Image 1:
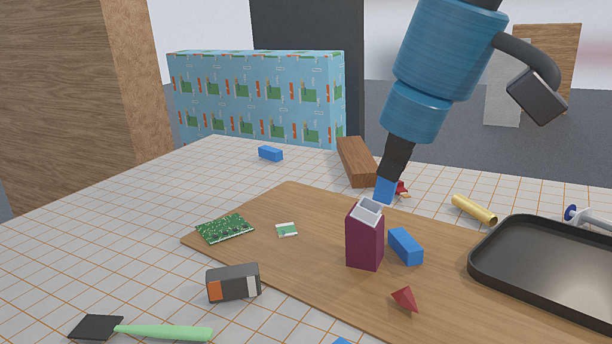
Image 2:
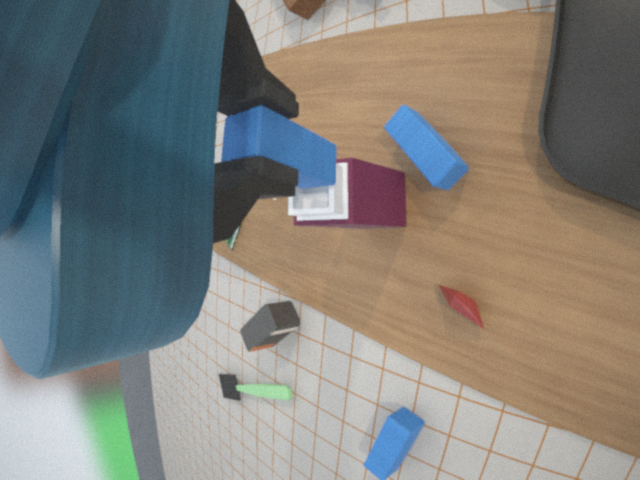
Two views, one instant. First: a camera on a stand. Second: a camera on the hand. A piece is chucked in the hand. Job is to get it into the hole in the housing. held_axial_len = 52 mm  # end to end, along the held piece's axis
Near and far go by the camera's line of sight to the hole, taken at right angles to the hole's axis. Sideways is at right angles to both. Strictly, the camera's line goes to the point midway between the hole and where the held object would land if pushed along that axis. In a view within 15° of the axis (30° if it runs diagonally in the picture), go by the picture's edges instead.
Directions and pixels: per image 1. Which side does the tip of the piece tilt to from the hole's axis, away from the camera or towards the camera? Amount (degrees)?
towards, 4°

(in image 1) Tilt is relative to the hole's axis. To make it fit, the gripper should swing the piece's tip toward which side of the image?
Left

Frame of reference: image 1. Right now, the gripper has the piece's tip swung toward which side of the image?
Right

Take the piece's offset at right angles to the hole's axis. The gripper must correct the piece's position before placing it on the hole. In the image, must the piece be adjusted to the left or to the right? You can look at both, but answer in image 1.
To the left

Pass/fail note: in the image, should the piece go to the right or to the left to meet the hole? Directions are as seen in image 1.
To the left

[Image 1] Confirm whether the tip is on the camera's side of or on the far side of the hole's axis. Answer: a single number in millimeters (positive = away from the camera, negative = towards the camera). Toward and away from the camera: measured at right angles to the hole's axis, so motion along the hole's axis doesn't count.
8.0

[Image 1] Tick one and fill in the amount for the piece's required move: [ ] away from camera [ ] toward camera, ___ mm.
Toward camera, 8.0 mm
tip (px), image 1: (382, 199)
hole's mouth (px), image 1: (370, 205)
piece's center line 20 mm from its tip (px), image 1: (387, 182)
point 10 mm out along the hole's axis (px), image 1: (373, 197)
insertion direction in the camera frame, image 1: [-0.27, 0.82, 0.50]
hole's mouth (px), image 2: (310, 188)
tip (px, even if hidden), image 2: (319, 167)
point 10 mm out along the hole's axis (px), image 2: (301, 185)
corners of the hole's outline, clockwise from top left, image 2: (292, 170), (328, 166), (329, 207), (292, 209)
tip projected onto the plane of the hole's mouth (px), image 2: (326, 170)
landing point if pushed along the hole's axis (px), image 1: (379, 205)

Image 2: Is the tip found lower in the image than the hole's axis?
no

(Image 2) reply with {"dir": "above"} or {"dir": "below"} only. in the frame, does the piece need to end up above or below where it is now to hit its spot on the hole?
{"dir": "below"}
